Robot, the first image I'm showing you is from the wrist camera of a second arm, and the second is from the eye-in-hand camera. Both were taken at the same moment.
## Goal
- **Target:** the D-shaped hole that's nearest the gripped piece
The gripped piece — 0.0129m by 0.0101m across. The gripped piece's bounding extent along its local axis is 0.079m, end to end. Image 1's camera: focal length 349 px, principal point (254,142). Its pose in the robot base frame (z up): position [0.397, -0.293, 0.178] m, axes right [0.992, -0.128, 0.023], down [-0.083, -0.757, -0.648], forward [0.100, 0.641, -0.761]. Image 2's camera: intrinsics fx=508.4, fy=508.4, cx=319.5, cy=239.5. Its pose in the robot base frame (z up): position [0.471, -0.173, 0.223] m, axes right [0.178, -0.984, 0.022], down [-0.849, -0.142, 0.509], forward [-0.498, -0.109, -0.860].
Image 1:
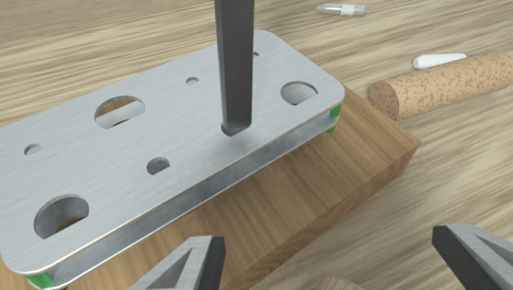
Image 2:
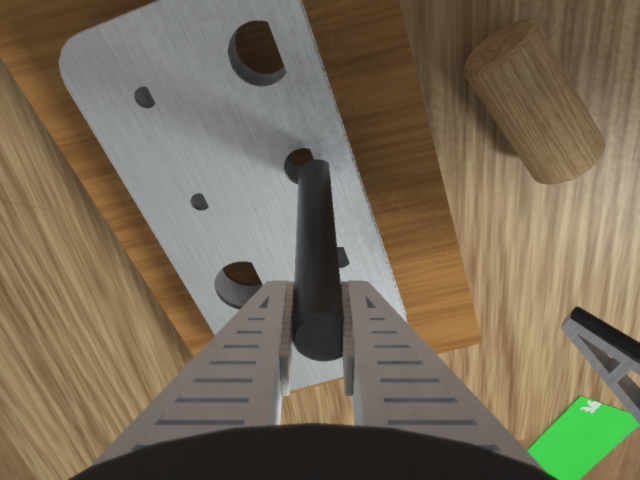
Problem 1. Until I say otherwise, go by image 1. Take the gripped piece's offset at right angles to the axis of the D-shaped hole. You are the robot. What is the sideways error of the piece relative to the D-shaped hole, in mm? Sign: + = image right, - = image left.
+1 mm

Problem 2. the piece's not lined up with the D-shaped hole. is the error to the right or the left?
to the right

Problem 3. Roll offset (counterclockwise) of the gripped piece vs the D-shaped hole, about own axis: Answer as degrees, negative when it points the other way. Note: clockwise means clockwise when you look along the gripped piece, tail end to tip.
-19

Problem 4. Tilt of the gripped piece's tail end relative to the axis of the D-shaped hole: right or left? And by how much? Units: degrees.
0 degrees

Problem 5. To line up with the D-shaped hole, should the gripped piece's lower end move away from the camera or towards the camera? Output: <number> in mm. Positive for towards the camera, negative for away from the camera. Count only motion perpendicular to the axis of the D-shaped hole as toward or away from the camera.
-4
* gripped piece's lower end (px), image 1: (237,122)
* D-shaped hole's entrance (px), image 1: (235,126)
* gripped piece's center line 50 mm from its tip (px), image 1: (234,16)
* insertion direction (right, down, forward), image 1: [-0.02, 0.65, 0.76]
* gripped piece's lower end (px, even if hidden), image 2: (317,177)
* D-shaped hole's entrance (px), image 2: (304,167)
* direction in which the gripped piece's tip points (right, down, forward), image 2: [-0.02, -0.51, 0.86]
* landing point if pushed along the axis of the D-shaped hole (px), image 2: (317,168)
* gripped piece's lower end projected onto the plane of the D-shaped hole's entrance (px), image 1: (237,133)

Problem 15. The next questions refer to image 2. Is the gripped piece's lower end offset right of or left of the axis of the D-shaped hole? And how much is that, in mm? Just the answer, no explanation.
right, 5 mm
